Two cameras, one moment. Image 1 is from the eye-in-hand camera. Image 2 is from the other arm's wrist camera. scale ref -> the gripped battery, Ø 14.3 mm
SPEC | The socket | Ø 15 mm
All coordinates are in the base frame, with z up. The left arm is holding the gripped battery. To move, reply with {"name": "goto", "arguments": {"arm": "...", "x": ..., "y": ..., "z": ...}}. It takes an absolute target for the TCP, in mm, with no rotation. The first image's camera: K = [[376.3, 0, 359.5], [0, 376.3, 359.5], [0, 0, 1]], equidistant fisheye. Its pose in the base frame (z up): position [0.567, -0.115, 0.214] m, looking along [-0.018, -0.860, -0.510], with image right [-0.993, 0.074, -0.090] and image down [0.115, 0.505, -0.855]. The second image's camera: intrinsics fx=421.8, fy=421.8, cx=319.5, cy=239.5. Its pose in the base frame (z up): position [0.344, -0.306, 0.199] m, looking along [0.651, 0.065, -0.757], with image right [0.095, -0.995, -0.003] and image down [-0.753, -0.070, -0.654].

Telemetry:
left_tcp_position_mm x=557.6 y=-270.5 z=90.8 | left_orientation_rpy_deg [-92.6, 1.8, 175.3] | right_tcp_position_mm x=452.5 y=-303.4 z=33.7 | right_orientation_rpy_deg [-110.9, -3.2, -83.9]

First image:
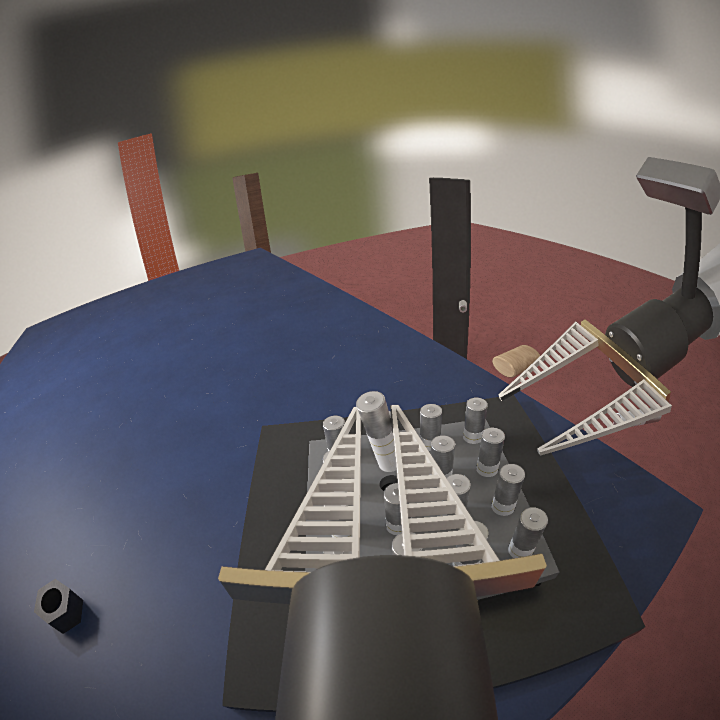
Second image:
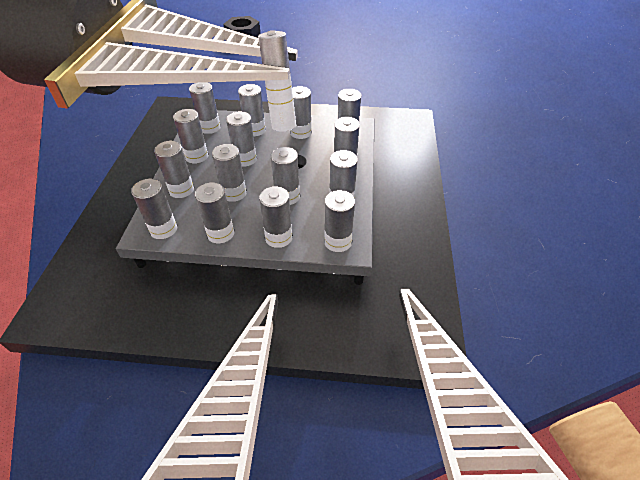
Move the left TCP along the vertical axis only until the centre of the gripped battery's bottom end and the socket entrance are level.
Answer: {"name": "goto", "arguments": {"arm": "left", "x": 557.6, "y": -270.5, "z": 65.5}}
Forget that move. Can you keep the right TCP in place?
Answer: {"name": "goto", "arguments": {"arm": "right", "x": 452.5, "y": -303.4, "z": 33.7}}
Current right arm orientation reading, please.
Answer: [-110.9, -3.2, -83.9]
